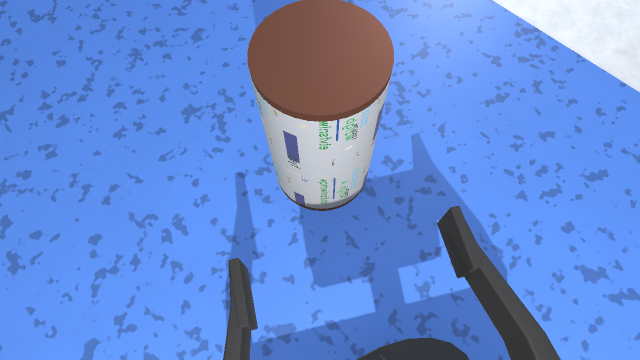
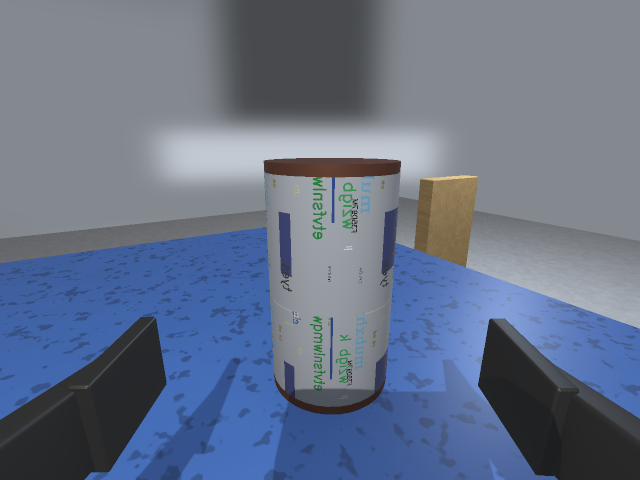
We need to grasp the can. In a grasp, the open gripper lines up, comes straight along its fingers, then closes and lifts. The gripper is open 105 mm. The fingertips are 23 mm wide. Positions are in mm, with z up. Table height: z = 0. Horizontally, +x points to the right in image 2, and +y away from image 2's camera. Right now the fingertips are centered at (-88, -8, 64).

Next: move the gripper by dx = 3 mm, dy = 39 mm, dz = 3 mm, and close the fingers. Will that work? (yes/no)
no

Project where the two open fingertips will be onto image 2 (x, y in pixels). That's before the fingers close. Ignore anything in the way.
(210, 291) and (447, 291)

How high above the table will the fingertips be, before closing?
67 mm
